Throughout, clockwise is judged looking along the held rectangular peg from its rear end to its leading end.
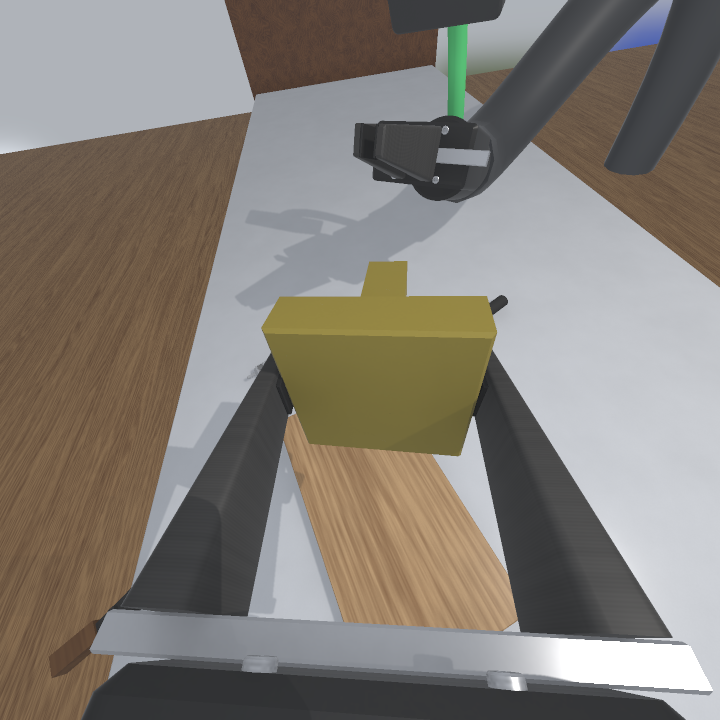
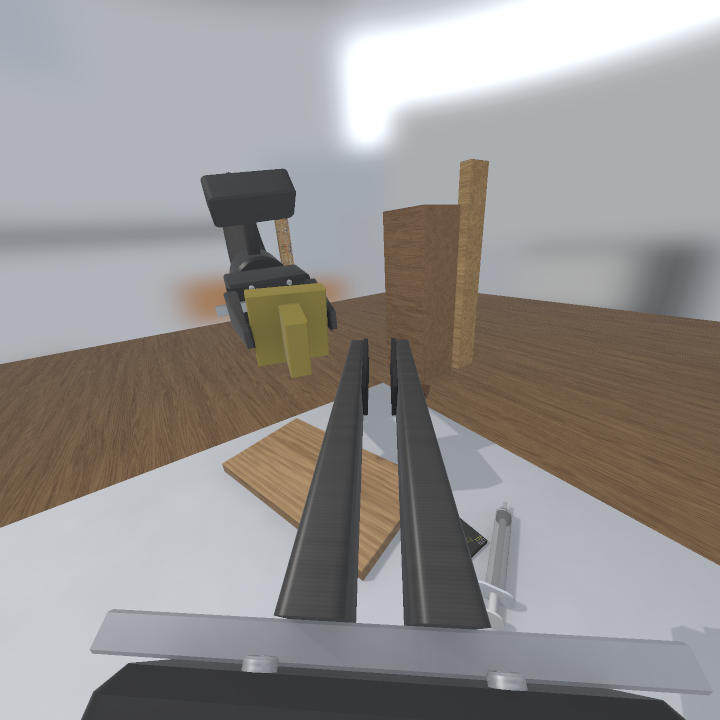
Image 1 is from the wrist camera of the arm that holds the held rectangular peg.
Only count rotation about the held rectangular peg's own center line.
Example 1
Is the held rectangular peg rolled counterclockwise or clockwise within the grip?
Counterclockwise
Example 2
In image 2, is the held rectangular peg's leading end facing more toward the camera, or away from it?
Toward
